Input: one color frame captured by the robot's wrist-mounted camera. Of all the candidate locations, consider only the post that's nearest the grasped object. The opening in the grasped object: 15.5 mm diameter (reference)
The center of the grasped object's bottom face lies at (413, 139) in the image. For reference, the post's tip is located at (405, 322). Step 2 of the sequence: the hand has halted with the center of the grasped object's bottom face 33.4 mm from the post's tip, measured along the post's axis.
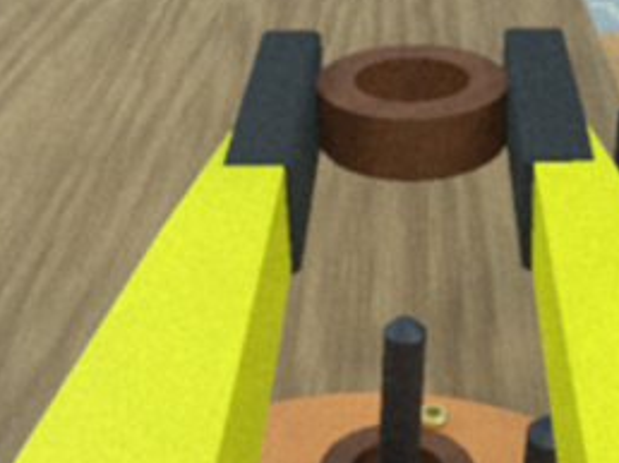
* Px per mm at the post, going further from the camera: 3.7
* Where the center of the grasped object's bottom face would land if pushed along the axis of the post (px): (402, 349)
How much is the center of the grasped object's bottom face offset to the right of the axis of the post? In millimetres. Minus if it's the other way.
-0.2
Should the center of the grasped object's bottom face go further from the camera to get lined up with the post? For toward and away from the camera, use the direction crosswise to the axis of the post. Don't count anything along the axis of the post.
Yes
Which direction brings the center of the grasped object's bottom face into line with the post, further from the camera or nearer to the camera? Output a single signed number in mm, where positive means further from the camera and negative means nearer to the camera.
+7.1
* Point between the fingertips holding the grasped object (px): (413, 76)
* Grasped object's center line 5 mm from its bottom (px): (412, 105)
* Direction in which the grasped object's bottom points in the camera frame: [0.00, 0.92, 0.40]
